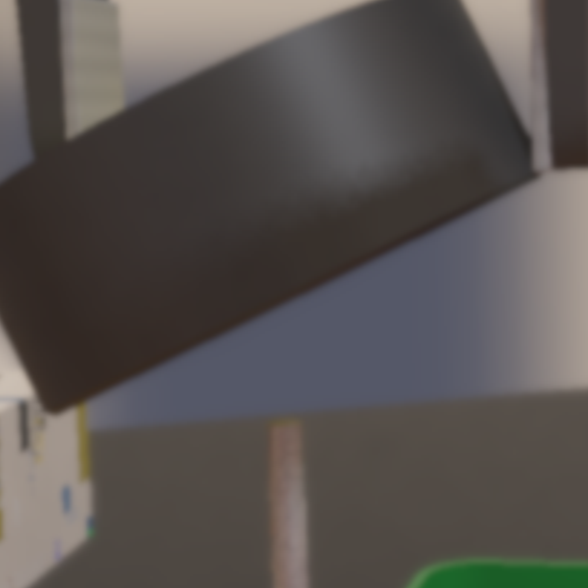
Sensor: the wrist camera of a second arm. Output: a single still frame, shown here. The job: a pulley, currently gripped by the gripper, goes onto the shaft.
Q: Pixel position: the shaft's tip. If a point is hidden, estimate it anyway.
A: [284, 422]
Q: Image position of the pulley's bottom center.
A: [300, 296]
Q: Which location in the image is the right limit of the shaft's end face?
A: [301, 422]
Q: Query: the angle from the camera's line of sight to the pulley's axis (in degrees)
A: 90°
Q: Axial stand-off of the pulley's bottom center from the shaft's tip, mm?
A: 11 mm
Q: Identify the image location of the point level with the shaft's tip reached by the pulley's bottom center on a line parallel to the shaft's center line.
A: [305, 407]
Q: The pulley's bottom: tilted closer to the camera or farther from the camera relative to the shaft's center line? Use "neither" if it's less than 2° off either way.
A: closer
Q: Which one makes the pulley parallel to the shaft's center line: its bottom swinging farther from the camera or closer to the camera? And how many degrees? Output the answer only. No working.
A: farther, 6°
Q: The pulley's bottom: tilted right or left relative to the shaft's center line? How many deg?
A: right, 24°
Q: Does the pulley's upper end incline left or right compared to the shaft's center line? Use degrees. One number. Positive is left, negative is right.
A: 24
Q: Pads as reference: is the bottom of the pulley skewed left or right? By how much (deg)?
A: right, 25°
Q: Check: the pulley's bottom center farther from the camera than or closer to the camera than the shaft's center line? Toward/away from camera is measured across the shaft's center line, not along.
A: farther
